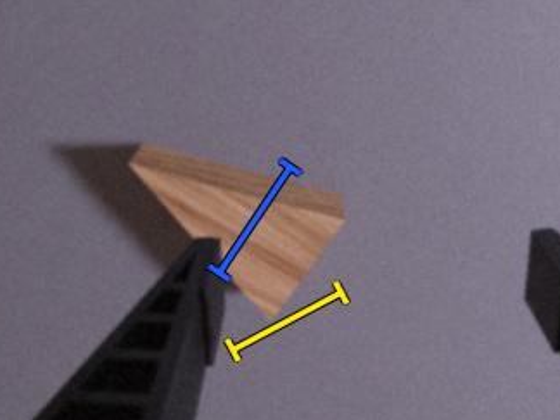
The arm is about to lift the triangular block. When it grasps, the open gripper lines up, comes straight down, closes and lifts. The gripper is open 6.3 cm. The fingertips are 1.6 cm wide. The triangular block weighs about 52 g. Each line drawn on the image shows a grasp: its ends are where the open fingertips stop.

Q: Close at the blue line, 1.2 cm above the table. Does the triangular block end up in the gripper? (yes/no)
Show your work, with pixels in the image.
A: Open fingertips: (219, 272) and (290, 167)
Way in: clear.
The fingers overlap it by 1.9 cm from their tips.
Width at the pads: 4.5 cm
Once gripped, the pads press on it about 20° from head-on.
Weight: about 52 g
Center of mass: (251, 223), 0.1 cm horizontally from the middle of where it's gripped
The pads can hold that.
Answer: yes
